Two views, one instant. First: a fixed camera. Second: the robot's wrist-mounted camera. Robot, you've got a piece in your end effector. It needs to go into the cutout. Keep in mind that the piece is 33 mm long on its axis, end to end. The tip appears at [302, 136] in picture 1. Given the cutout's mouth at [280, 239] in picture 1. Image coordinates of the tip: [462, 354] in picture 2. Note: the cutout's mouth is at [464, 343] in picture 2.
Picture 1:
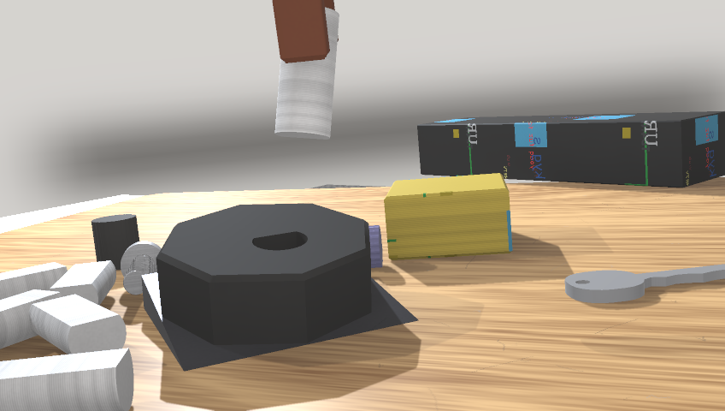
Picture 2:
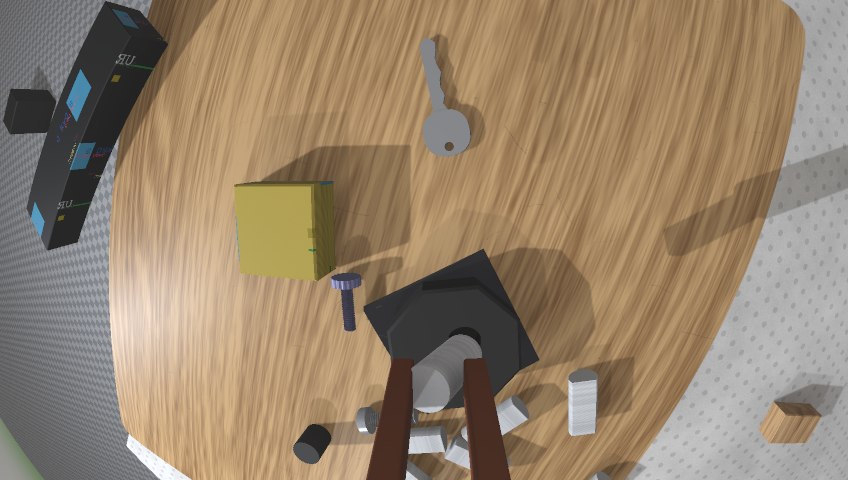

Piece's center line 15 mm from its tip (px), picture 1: [306, 79]
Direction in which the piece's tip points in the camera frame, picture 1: [-0.07, 1.00, -0.05]
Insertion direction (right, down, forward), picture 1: [0.01, 0.95, 0.32]
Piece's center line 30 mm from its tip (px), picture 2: [429, 386]
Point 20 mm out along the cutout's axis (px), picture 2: [467, 362]
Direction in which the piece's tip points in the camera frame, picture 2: [0.40, -0.05, 0.92]
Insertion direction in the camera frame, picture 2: [0.03, -0.11, 0.99]
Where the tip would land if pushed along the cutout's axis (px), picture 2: [457, 328]
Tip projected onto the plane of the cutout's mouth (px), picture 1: [306, 236]

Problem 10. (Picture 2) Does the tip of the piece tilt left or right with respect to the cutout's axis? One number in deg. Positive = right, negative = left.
+20.7

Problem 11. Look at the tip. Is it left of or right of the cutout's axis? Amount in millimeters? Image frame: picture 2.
Left, 2 mm

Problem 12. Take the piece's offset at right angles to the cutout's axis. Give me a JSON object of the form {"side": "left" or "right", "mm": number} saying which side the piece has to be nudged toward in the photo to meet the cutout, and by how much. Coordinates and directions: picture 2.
{"side": "right", "mm": 2}

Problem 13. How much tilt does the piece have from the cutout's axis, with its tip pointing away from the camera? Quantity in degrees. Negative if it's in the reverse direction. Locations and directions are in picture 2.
+7.5

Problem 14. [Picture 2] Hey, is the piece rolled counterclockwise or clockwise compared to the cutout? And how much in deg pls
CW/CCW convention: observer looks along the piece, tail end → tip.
Clockwise, 27.7°

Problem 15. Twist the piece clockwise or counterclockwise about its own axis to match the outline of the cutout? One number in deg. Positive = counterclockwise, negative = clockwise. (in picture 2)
+27.7

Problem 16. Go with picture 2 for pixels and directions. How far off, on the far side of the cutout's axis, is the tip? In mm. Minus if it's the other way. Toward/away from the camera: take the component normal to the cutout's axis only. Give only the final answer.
-7

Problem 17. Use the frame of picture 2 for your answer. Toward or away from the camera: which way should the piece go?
Away from the camera

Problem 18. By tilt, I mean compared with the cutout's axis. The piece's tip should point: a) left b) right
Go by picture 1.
b

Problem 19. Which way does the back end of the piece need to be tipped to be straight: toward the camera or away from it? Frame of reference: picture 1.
The back end needs to be tipped toward the camera.

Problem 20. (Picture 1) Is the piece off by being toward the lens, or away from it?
Away from the lens, 2 mm.
